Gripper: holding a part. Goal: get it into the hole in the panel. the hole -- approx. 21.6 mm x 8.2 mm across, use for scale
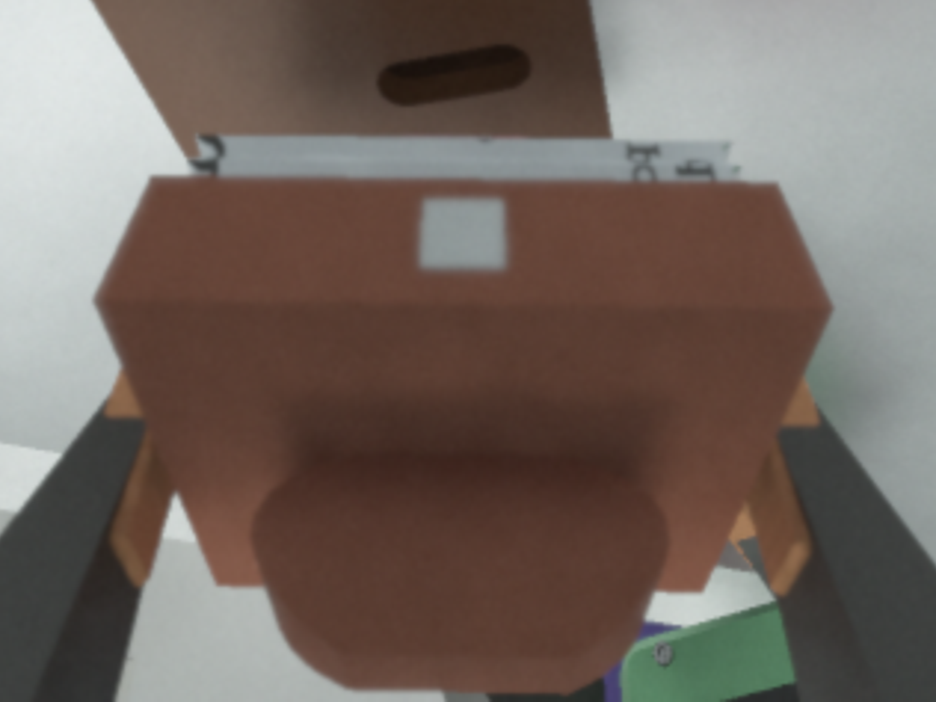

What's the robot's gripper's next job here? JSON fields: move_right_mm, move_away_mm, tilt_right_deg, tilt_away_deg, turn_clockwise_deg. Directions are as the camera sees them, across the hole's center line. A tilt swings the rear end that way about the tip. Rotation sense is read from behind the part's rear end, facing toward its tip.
{"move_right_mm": -1.6, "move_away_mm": -3.3, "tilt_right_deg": 0, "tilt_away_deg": 0, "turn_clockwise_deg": -13}
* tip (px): (463,156)
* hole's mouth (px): (453,76)
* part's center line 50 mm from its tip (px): (458,673)
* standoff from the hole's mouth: 12 mm
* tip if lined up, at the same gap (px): (451,137)
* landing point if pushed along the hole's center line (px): (464,95)
